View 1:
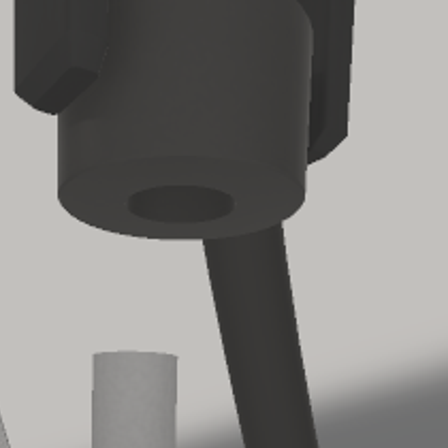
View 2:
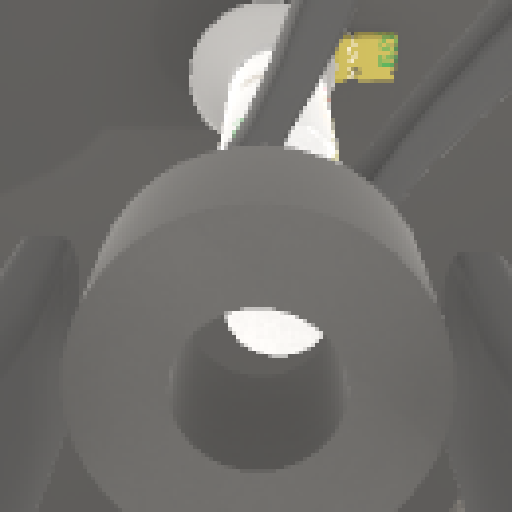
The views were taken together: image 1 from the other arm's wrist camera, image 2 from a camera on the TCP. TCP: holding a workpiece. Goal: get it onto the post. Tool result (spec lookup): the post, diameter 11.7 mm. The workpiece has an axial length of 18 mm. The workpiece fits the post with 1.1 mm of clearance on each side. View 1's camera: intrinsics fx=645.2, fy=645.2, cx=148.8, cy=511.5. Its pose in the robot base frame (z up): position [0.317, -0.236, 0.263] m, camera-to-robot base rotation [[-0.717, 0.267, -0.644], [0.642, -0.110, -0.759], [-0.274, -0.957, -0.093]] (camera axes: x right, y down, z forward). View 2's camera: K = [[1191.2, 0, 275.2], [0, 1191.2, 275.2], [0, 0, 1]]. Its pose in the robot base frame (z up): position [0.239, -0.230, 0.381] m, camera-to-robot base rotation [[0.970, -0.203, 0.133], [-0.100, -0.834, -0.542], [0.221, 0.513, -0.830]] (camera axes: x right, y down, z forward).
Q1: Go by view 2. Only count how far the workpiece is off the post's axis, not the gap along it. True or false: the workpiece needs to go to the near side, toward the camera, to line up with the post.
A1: False
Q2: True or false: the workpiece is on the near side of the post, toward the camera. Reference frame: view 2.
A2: True
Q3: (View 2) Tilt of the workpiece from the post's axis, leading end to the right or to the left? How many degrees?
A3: 0.1° left
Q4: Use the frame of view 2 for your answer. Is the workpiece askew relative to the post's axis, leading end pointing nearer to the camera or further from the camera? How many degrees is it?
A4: 0.0°
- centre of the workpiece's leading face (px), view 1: (180, 205)
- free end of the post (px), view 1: (135, 356)
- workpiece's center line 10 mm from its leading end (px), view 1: (182, 121)
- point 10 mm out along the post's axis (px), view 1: (136, 281)
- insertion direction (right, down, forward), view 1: [-0.02, 0.99, 0.13]
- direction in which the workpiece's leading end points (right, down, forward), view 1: [-0.02, 0.99, 0.13]
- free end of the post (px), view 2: (278, 306)
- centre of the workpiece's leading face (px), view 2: (260, 307)
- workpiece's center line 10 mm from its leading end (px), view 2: (259, 351)
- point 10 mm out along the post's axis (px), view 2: (278, 343)
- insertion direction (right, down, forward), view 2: [0.00, -0.35, 0.94]
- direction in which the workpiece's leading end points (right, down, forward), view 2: [0.00, -0.35, 0.94]
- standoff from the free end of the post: 18.2 mm
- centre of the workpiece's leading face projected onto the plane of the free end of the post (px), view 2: (262, 243)
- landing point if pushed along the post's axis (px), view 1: (177, 352)
